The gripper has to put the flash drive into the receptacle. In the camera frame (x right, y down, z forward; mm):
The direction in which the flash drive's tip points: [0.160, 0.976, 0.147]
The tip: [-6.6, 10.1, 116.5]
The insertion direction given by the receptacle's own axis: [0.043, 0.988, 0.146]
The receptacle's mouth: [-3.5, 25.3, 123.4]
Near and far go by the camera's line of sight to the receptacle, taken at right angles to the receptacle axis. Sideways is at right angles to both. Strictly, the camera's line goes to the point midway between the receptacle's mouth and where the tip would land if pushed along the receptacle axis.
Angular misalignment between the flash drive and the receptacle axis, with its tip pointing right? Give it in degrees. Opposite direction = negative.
6.8
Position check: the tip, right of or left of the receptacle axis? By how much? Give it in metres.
left, 0.0027 m
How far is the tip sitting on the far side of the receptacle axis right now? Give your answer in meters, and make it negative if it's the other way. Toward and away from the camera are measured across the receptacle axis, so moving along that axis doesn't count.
-0.0044
